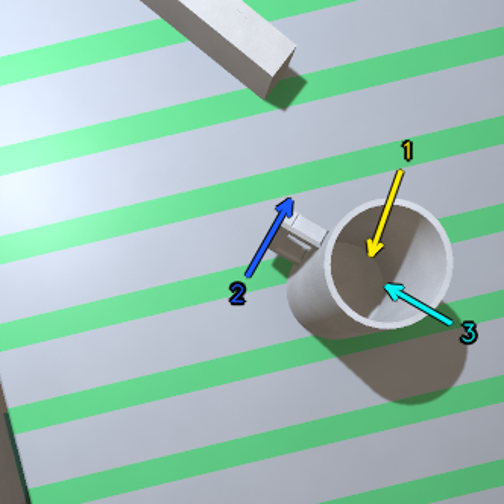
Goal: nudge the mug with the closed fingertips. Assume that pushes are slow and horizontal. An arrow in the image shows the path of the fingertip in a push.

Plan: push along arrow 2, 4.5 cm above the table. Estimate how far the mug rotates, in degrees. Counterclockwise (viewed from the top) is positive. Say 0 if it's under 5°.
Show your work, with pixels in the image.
The push goes from [248, 275] to [289, 201].
In the image, it goes mostly up.
The center of mass is at [347, 275]. Projected to the push's height, it's at [354, 271].
The push's line passes left of the center of mass.
Pushing up, left of the center of mass, turns it clockwise.
Answer: -31
